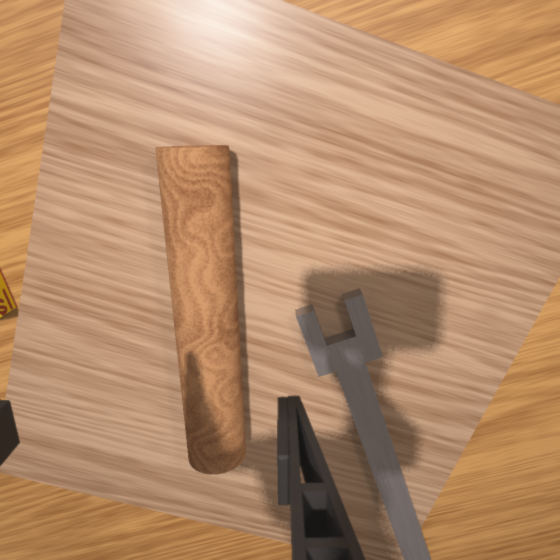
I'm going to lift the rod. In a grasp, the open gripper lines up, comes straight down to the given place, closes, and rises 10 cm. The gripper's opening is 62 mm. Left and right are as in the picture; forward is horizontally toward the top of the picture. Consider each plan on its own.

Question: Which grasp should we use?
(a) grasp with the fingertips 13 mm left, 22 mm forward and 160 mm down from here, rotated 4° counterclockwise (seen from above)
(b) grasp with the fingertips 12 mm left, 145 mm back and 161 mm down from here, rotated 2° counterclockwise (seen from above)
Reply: (a)

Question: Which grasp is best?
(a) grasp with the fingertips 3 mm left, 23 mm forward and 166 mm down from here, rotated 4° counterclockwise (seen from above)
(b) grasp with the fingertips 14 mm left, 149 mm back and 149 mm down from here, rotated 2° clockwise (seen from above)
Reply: (a)

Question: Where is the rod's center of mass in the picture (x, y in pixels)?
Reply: (206, 318)

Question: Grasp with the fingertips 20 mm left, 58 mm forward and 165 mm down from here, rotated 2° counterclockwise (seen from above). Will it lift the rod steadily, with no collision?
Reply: Yes.

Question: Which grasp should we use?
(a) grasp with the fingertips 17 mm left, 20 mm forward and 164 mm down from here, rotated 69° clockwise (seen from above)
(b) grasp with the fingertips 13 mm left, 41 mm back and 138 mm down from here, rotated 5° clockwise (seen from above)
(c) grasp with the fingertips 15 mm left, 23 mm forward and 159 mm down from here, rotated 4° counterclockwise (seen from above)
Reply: (c)

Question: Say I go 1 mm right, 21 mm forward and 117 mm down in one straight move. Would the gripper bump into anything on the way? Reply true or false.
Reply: false

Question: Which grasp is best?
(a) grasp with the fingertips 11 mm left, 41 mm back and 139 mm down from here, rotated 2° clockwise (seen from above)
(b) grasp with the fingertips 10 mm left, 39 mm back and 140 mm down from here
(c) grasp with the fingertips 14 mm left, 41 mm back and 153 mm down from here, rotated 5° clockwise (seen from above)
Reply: (c)
